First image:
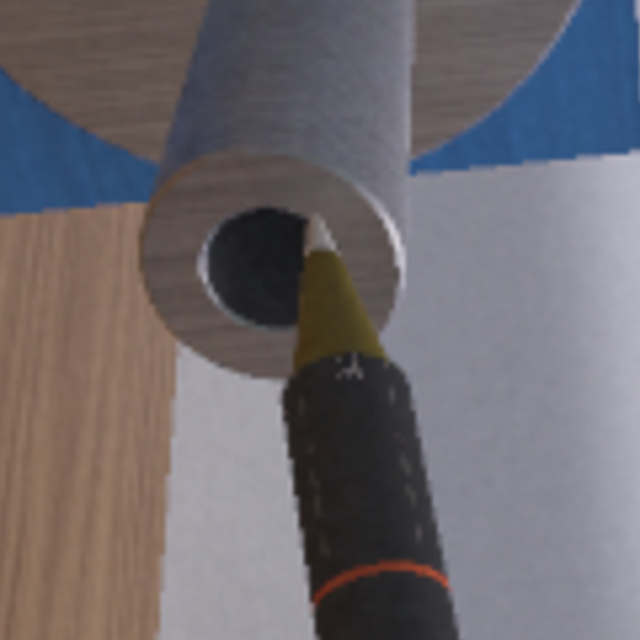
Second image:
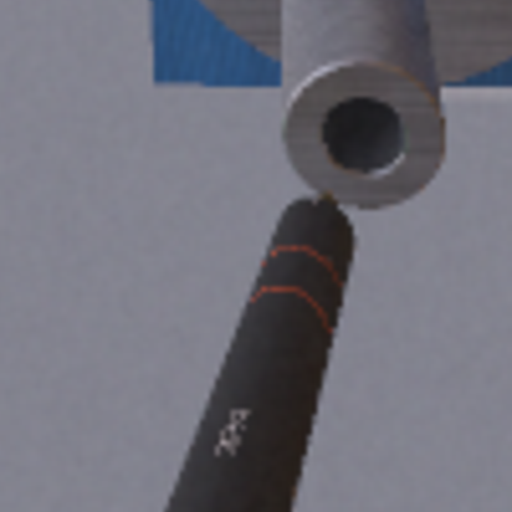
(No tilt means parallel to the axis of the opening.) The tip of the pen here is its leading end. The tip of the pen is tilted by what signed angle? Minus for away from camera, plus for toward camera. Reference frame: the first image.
+18°

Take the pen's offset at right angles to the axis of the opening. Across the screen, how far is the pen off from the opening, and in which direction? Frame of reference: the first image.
2 mm to the right

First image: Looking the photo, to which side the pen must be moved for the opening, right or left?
Left

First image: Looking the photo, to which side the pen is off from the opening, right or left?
Right

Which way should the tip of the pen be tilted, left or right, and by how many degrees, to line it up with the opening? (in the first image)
Right, 13 degrees

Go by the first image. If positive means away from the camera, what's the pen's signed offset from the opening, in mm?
-6 mm

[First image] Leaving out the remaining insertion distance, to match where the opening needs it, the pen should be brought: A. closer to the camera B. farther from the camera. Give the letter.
B

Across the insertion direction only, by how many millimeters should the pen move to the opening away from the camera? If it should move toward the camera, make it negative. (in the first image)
+6 mm
